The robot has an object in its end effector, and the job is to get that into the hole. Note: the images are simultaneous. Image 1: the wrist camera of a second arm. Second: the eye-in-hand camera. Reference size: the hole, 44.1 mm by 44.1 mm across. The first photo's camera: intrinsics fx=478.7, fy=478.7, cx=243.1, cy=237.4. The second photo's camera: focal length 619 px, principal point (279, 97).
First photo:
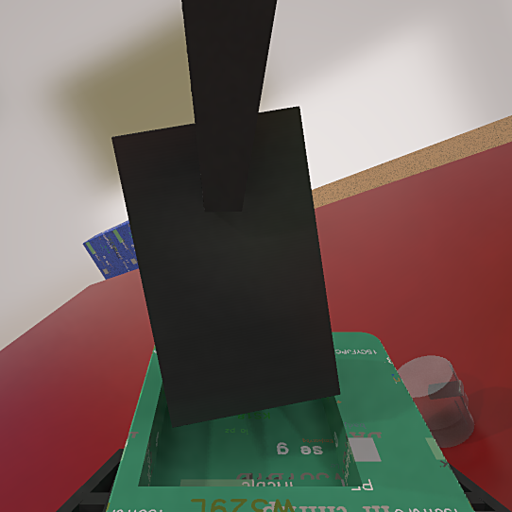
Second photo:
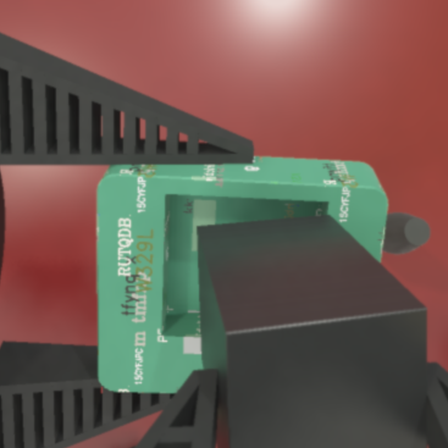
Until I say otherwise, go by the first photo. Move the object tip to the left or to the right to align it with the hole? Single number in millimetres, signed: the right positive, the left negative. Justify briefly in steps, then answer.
Leading end at (249, 373), hole at (247, 411)
Gap along the axis ≈ 6.1 mm
Pushed straight in, it lands at (248, 394)
Its miss has a component of 0.5 px to the right
Scale that way ≈ 4.08 px/mm
Offset = 0.5 / 4.08 = 0.1 mm
Final answer: -0.1
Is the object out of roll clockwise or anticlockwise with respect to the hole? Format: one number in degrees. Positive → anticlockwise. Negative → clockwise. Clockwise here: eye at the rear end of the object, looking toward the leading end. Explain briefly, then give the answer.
Across its leading end, its midline runs from (177, 387) to (320, 360)
Matched to the hole, that would run from (177, 385) to (321, 362)
So it's rolled about 4° anticlockwise
Final answer: 4
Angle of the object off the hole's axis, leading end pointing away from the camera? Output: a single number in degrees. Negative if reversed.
-9
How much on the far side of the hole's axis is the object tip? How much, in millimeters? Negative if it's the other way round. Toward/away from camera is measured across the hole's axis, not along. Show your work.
The first photo: leading end at (249, 373), hole at (247, 411)
The second photo: leading end at (266, 285), hole at (243, 270)
Let g be the gap along the axis, d the offset away from the first photo's camera, and s the offset to the right in the first photo
s ≈ 0.1 mm
In the first photo it looks 8.8 mm out along the axis: 0.78 g + 0.62 d = 8.8
In the second photo it looks 6.3 mm across the axis (right is positive): 1.0 d - 0.08 s = 6.3
Solving: g = 6.3 mm, d = 6.3 mm
Final answer: 6.3
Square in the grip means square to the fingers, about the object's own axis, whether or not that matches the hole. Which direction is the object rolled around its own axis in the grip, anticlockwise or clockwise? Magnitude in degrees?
1° anticlockwise
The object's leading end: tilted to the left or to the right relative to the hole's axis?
right
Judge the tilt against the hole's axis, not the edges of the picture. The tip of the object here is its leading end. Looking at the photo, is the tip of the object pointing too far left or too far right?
It's pointing too far right.
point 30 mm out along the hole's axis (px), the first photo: (250, 297)
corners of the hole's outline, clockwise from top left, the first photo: (167, 359), (323, 360), (363, 486), (137, 486)
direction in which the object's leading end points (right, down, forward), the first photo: [0.16, 0.97, 0.17]
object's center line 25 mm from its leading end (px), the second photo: (286, 327)
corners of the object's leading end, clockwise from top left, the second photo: (196, 225), (329, 214), (331, 340), (201, 357)
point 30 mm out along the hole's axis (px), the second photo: (241, 339)
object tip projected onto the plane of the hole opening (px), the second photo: (265, 272)
